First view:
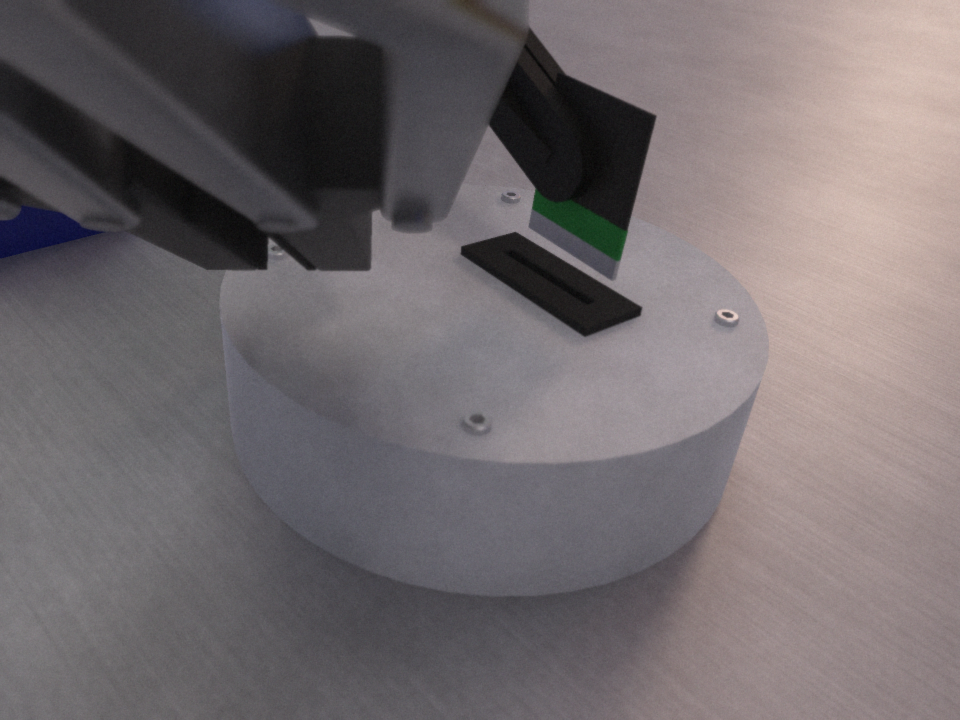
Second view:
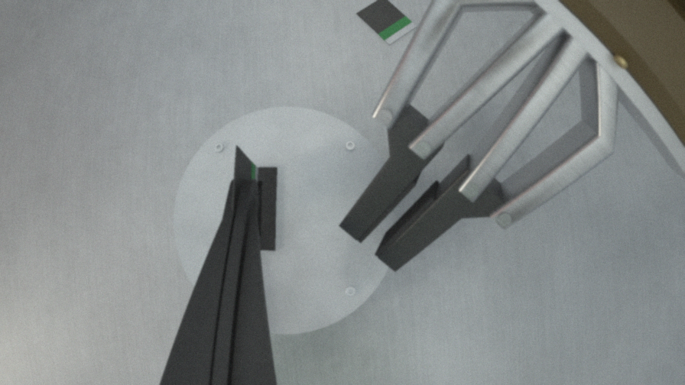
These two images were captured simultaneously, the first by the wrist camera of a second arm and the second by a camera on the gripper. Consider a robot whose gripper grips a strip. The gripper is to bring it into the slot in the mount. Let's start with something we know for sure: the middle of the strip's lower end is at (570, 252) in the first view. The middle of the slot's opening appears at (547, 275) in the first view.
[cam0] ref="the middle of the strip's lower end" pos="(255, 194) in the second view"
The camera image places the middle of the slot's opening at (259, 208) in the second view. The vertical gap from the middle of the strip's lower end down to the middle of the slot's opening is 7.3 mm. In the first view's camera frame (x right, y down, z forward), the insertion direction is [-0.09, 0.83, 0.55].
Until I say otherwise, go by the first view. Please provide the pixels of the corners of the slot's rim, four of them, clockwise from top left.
(503, 251), (512, 249), (595, 301), (586, 304)
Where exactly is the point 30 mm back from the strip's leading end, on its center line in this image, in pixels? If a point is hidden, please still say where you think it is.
(603, 96)
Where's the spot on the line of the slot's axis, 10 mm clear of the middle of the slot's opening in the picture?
(554, 229)
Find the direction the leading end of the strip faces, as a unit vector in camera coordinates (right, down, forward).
[-0.13, 0.82, 0.56]
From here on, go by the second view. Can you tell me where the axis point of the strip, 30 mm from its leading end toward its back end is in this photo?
(234, 177)
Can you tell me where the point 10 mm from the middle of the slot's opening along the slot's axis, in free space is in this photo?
(253, 205)
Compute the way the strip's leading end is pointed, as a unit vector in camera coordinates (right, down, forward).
[0.03, 0.20, 0.98]
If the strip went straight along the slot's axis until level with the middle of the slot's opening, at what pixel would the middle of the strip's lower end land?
(259, 197)
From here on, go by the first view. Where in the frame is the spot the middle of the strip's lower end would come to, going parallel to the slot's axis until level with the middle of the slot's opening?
(564, 285)
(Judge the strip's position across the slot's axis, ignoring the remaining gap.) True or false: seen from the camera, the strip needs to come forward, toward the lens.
False
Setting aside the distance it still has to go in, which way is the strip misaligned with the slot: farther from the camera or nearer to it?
Nearer
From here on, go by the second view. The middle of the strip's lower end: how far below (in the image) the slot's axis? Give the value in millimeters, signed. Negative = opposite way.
-5
